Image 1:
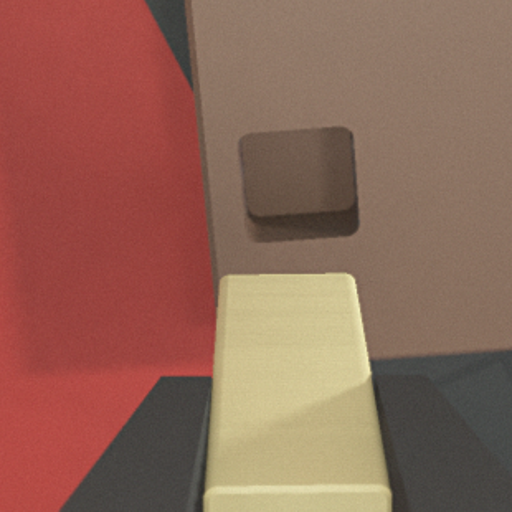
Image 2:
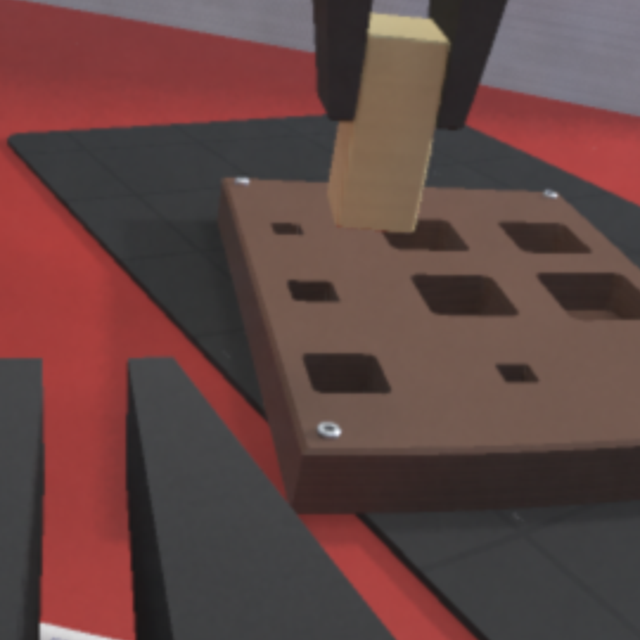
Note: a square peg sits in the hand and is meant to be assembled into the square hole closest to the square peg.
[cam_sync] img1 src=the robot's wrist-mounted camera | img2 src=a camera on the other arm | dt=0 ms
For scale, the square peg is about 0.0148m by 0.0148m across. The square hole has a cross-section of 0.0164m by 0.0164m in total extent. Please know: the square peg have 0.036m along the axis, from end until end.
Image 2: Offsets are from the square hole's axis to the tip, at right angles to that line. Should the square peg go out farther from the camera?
Yes

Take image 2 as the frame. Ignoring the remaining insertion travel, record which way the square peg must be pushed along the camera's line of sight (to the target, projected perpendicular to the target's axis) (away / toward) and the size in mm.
Away, 5 mm

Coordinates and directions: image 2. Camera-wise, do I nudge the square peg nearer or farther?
farther

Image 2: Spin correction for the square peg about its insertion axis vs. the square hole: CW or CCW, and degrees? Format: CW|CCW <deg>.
CCW 4

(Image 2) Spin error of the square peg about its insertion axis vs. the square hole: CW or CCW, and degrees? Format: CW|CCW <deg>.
CW 4

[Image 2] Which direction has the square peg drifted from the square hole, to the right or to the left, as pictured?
It has drifted to the left.

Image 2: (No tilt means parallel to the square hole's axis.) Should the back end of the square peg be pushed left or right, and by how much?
Left, 2°

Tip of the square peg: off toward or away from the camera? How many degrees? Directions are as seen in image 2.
Away, 4°

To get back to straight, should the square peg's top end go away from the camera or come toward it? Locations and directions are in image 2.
Away

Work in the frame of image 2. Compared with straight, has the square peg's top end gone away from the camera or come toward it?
Toward
